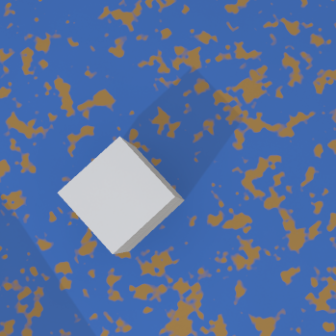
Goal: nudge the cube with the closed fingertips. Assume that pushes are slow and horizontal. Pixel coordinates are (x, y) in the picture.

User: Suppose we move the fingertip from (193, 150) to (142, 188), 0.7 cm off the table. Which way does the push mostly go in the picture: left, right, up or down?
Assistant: left

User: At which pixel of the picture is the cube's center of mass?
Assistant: (124, 196)

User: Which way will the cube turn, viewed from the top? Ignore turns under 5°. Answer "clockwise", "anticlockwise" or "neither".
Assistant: neither
